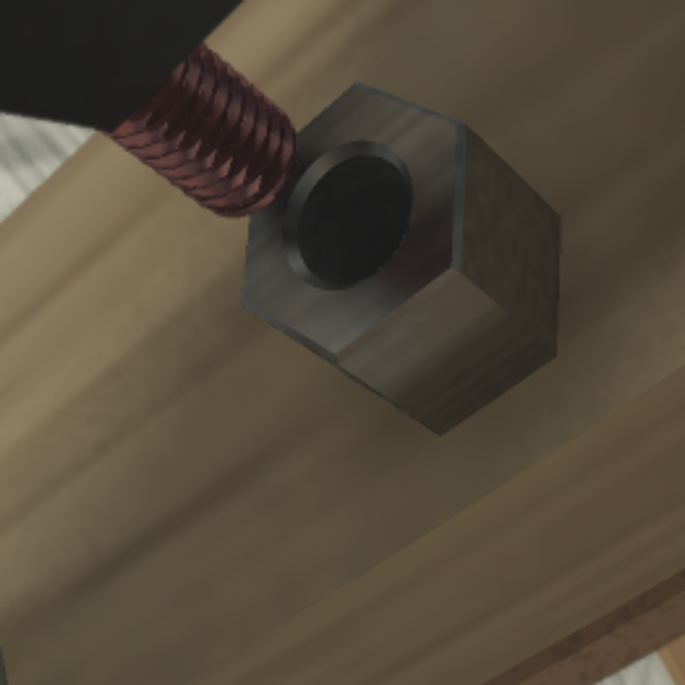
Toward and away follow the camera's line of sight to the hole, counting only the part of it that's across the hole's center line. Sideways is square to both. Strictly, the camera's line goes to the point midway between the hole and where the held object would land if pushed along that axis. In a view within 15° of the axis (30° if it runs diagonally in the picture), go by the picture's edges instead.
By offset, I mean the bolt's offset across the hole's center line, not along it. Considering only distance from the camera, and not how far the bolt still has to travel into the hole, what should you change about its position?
Move it closer to the camera
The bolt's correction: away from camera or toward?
Toward the camera.
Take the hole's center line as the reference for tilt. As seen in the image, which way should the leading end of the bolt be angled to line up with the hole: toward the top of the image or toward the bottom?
top
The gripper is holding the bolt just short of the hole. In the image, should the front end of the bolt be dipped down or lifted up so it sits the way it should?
up
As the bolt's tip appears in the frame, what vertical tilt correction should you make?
Tip tilted up
